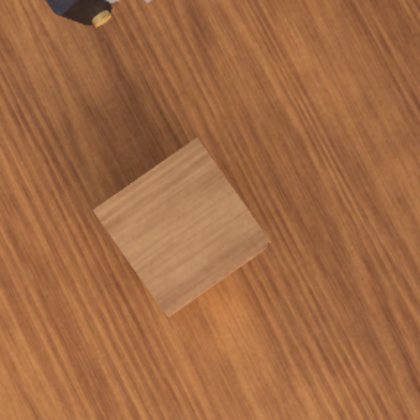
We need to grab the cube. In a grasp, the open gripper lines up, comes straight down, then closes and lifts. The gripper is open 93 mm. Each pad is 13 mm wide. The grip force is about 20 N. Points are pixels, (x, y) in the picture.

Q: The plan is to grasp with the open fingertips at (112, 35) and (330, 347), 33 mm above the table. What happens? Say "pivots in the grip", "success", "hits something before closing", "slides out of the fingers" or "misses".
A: misses
